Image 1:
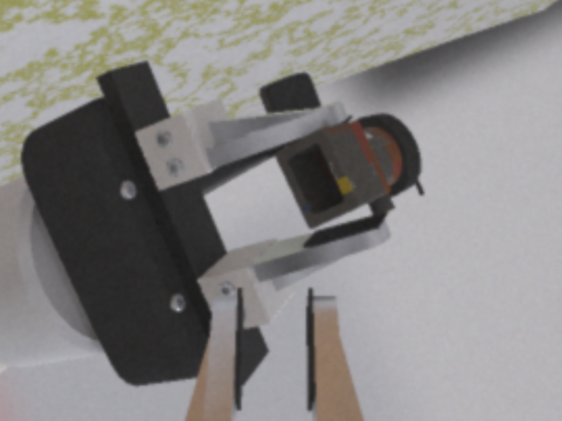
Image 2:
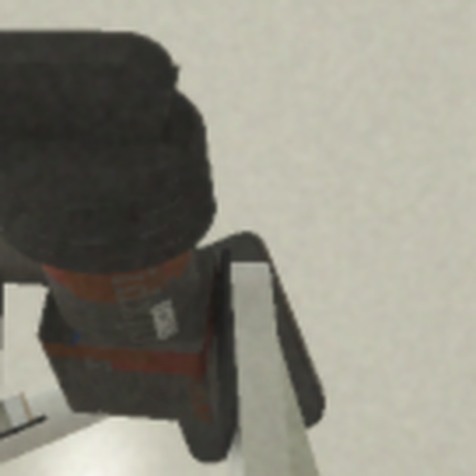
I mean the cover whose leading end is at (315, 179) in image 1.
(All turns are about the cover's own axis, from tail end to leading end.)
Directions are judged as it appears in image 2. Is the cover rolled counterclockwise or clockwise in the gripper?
Clockwise
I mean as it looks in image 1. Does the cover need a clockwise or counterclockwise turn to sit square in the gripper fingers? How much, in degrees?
Clockwise, 9°
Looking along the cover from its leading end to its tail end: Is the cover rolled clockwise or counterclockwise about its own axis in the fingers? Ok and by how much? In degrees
Counterclockwise, 9°
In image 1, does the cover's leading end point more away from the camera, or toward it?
Toward
